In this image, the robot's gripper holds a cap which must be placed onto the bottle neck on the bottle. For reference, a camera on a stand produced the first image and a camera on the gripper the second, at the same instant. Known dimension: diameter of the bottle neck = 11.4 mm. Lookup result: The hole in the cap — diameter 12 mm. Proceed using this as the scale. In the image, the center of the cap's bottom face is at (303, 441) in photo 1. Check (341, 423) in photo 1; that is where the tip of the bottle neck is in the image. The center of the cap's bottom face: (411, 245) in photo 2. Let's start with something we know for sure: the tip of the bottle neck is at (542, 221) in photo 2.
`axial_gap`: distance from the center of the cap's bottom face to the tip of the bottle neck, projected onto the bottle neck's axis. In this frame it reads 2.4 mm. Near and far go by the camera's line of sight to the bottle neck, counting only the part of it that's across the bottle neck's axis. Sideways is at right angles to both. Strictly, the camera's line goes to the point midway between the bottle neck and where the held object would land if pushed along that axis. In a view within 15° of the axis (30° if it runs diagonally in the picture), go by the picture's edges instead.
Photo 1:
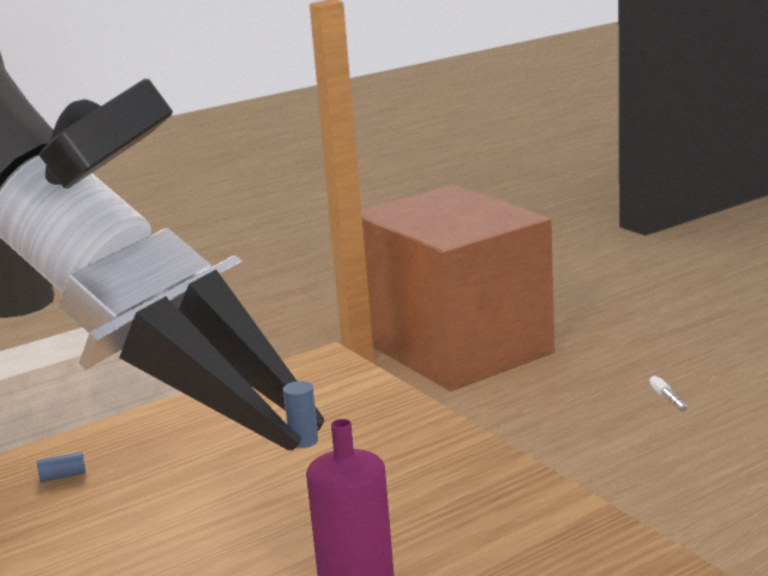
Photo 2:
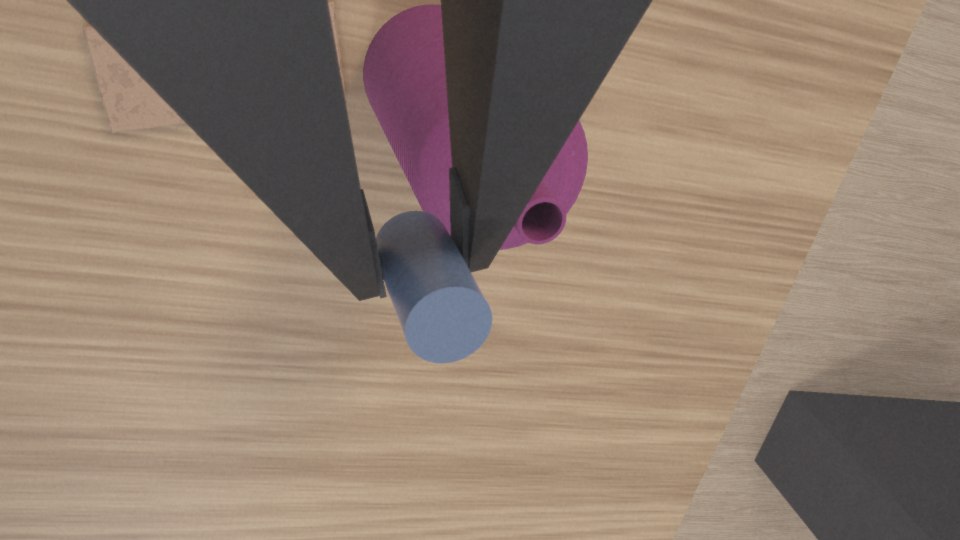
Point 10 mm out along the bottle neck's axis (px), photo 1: (339, 407)
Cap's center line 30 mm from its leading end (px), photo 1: (298, 390)
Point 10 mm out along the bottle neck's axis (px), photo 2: (557, 242)
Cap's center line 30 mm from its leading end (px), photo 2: (446, 320)
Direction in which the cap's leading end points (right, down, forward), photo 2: [-0.27, -0.47, 0.84]
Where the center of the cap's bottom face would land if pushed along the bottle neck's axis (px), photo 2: (409, 239)
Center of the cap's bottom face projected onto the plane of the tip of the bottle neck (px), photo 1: (304, 445)
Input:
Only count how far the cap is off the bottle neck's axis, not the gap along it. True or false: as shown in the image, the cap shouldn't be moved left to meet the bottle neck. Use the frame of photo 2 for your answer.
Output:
True
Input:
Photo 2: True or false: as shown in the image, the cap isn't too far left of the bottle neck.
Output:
False
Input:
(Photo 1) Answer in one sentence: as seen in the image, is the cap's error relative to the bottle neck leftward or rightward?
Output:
Its error is leftward.
